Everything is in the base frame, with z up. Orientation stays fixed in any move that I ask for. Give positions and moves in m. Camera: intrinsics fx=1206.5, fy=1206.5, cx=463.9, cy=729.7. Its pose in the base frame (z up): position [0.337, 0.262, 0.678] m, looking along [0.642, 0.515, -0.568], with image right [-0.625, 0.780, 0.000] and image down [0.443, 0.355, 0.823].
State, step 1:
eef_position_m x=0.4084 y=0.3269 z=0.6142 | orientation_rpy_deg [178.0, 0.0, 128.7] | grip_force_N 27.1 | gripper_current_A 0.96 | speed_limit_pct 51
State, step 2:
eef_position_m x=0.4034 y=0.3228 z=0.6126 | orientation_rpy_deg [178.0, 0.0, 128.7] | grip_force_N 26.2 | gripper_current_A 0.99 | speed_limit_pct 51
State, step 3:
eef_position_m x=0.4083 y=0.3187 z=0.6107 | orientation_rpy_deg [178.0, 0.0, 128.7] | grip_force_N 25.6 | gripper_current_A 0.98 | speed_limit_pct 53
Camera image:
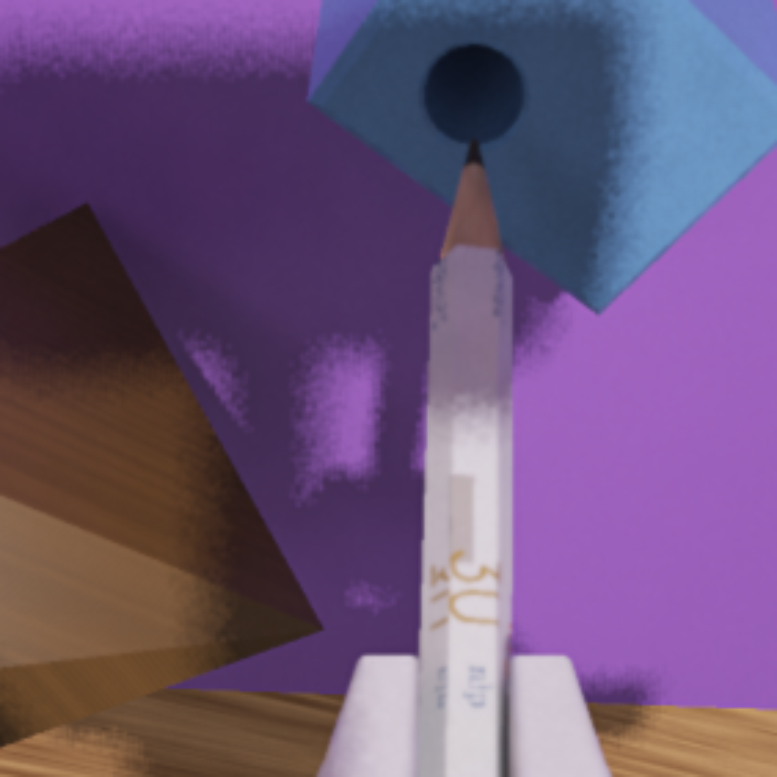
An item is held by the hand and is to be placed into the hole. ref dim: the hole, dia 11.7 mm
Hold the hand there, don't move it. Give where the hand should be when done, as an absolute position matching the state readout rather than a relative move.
x=0.4083 y=0.3187 z=0.6107

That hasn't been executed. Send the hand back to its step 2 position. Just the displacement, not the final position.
x=-0.0049 y=0.0041 z=0.0019

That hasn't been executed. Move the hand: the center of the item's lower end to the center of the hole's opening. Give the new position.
x=0.4080 y=0.3185 z=0.6023
